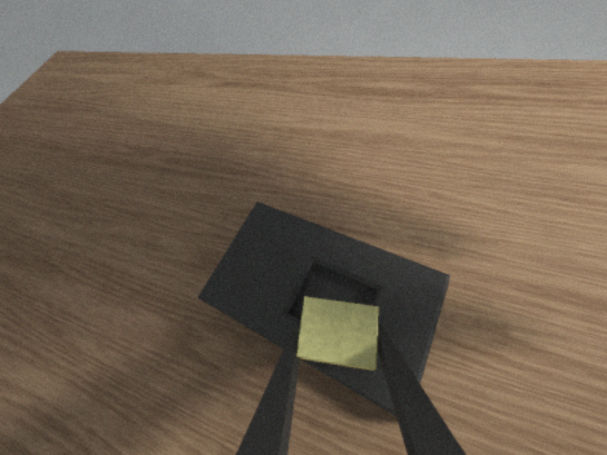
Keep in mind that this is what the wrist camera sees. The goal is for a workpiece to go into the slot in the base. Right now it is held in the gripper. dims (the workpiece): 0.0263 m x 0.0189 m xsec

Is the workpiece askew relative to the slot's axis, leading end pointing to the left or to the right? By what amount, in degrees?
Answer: Left, 10 deg
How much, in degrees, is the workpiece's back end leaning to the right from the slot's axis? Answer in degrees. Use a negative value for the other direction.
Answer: 10
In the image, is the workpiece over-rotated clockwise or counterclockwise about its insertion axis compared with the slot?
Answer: counterclockwise
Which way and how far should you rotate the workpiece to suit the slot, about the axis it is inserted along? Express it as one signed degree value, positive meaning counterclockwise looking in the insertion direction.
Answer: -19°
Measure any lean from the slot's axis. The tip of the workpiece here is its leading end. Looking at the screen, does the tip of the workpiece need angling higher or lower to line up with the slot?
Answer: Lower
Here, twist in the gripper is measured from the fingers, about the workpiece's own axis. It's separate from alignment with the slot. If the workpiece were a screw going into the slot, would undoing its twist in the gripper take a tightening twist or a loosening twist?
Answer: It would take a loosening twist of 11 degrees.
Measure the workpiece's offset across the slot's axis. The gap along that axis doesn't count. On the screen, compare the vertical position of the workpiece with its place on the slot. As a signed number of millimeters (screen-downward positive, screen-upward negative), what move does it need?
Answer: -17.4 mm
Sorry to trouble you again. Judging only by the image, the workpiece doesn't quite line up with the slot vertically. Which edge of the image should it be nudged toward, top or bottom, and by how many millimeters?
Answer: Top, 17.4 mm
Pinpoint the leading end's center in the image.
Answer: (338,336)
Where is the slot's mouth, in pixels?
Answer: (331,300)
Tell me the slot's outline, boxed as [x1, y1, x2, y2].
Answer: [286, 260, 377, 349]
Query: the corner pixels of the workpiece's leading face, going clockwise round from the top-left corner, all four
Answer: (308,306), (373,315), (371,370), (302,359)
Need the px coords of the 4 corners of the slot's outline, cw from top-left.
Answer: (312,260), (377,288), (354,349), (286,312)
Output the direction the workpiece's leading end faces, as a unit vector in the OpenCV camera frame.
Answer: [0.08, 0.54, 0.84]
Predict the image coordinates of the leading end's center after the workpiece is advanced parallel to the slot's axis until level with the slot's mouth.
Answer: (344,343)
